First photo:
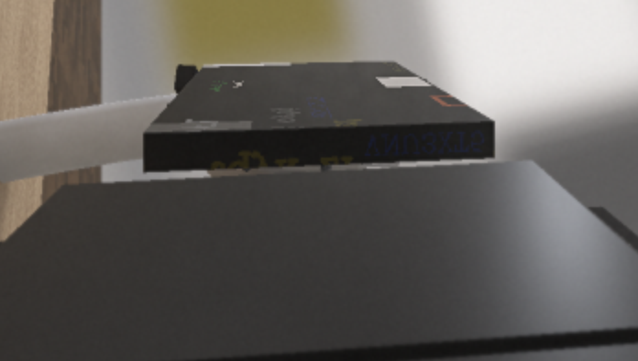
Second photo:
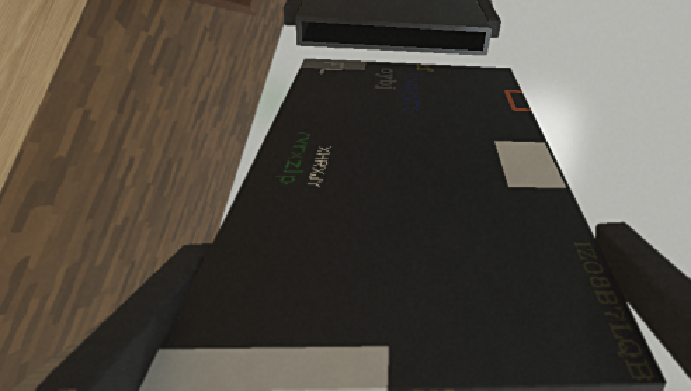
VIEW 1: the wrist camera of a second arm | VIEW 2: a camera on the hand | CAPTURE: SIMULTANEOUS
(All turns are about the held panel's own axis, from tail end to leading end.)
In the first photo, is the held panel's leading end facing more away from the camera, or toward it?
toward

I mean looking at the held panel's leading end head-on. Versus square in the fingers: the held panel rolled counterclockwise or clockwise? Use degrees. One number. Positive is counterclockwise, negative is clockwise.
4
